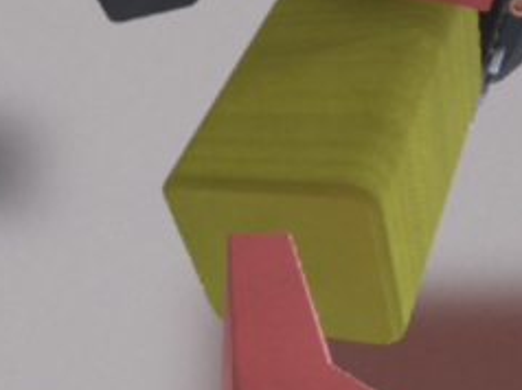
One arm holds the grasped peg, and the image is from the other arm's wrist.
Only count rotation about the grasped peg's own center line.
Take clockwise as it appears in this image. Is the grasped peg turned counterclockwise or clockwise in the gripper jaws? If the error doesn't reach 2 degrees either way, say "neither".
counterclockwise
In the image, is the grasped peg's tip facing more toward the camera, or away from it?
toward
